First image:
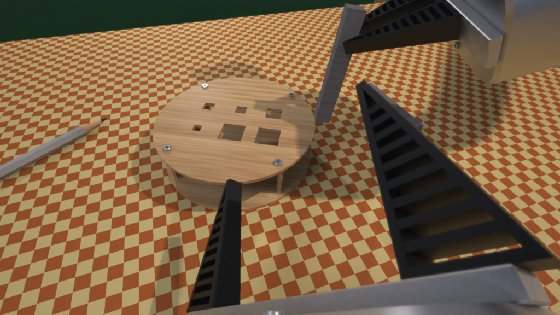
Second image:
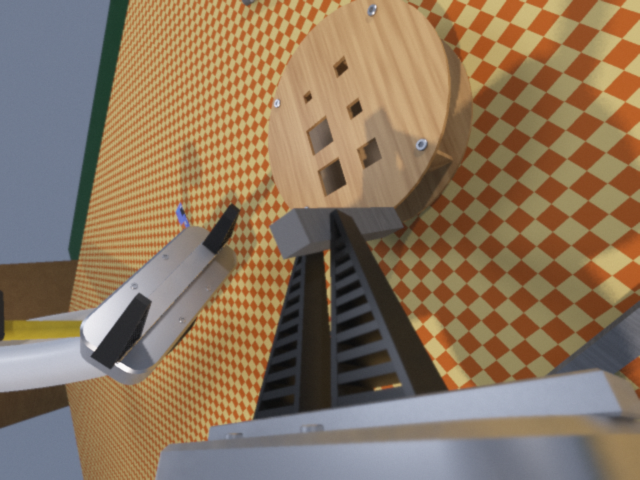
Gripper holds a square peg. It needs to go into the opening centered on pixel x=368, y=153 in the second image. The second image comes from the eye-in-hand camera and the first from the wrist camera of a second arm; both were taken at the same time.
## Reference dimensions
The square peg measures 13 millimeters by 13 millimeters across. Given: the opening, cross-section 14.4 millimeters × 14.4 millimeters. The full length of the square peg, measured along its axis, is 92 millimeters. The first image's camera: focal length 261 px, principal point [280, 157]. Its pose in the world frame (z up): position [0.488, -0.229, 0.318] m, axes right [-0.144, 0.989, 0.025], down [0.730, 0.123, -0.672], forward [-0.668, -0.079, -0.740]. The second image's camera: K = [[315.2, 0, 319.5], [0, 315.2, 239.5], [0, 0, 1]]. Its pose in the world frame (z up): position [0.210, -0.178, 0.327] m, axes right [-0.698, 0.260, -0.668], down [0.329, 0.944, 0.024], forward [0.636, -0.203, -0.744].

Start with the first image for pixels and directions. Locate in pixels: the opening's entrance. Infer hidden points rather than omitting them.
[273, 113]
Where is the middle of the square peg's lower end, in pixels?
[321, 118]
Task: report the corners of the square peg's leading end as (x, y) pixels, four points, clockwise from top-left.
[314, 113], [327, 115], [329, 122], [315, 121]
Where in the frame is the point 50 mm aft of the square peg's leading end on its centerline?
[337, 65]
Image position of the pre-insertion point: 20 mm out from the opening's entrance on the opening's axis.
[274, 95]
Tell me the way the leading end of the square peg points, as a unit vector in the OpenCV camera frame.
[-0.15, 0.73, 0.66]
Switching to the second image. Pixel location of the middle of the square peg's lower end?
[389, 222]
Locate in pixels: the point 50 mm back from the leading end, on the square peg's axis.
[347, 227]
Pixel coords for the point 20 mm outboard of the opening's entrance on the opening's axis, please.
[349, 147]
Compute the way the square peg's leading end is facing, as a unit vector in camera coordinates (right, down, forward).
[0.55, -0.09, 0.83]
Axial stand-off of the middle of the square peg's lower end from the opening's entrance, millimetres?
1.6 mm
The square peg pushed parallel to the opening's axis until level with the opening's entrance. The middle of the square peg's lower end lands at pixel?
[390, 222]
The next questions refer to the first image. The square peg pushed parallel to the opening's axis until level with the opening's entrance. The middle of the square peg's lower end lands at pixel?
[321, 119]
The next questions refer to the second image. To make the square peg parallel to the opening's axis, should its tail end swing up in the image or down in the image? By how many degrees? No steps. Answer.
up, 1 degree
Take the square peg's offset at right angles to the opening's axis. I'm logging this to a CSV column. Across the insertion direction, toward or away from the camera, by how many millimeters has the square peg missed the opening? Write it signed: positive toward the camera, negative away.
24.9
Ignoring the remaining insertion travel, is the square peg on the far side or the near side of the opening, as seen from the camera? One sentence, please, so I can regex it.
It is on the near side.
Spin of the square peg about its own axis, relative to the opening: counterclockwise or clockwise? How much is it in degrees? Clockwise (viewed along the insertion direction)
counterclockwise, 7 degrees
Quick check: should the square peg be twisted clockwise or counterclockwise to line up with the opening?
clockwise
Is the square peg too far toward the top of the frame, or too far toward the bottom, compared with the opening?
Too far toward the bottom
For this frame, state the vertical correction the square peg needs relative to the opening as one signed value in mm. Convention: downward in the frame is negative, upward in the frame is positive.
+37.1 mm
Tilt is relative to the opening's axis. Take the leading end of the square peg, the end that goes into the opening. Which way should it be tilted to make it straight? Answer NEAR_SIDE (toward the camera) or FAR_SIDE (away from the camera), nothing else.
NEAR_SIDE
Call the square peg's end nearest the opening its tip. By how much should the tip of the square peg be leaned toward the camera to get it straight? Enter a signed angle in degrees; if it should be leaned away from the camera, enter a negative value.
9°
